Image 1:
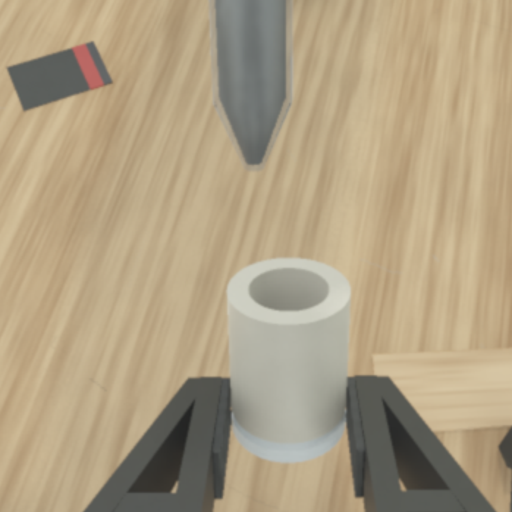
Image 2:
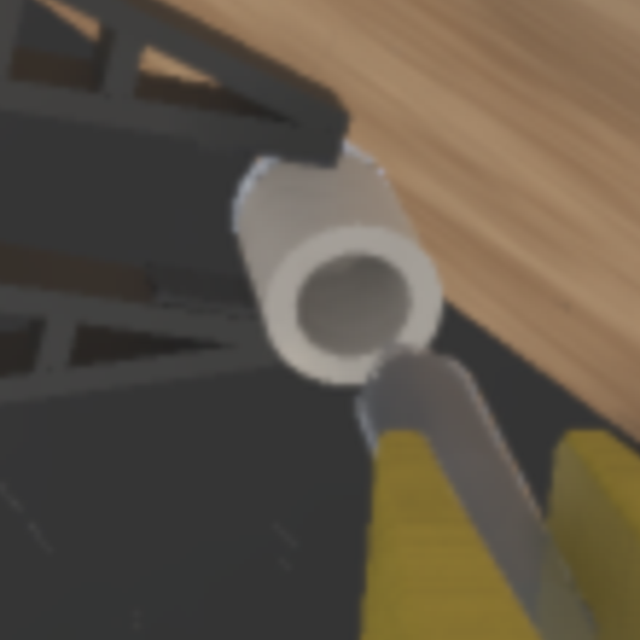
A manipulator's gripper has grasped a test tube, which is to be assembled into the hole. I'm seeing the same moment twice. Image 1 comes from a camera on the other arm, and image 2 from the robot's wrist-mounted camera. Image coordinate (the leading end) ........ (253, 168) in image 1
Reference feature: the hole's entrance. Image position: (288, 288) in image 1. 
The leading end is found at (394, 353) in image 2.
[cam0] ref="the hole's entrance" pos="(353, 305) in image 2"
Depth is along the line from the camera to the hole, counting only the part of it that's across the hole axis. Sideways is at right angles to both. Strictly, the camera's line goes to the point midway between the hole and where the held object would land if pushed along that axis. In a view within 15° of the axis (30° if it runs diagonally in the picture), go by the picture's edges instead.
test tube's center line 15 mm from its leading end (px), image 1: (251, 50)
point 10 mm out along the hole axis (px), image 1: (289, 223)
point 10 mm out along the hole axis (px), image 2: (374, 354)
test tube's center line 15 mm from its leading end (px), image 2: (434, 442)
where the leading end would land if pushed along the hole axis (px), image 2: (354, 262)
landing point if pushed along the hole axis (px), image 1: (256, 293)
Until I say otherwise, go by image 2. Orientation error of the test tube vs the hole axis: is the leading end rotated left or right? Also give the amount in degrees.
0.0°
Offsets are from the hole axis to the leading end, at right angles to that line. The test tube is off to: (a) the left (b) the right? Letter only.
b
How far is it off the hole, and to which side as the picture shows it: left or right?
1.7 mm to the right
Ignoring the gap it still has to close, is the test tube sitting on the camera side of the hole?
Yes
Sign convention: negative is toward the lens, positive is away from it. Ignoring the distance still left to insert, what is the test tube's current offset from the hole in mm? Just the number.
-4.3
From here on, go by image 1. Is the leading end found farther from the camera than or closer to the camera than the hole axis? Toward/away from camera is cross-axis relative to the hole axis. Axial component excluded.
closer
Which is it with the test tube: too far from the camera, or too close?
Too close to the camera, 1.1 mm.
